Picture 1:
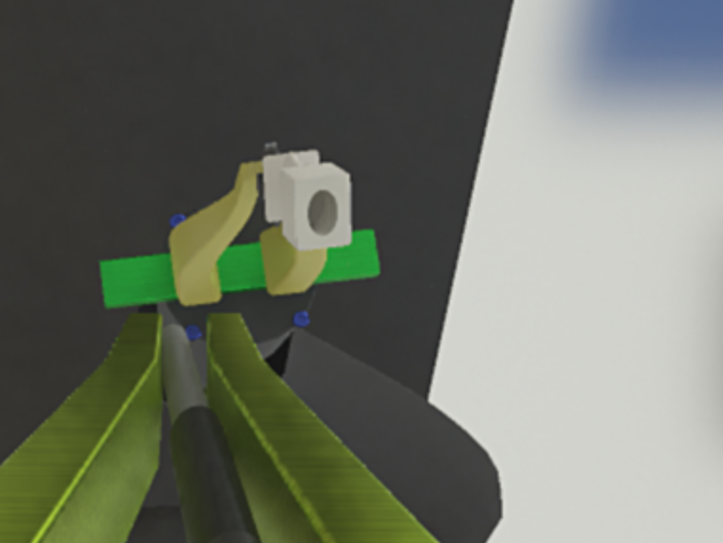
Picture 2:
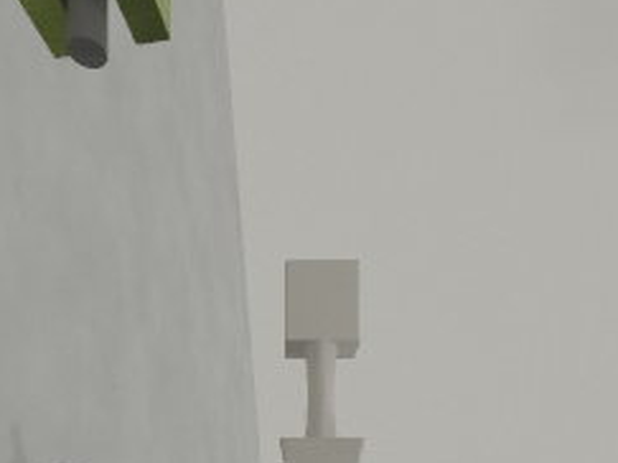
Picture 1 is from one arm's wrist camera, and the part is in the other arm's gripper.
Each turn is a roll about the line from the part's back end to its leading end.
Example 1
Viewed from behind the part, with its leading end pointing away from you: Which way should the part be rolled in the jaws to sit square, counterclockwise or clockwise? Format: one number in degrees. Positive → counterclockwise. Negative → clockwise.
0
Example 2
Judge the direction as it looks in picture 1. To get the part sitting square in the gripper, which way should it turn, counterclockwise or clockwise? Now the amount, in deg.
0 degrees
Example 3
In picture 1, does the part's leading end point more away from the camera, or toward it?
Toward
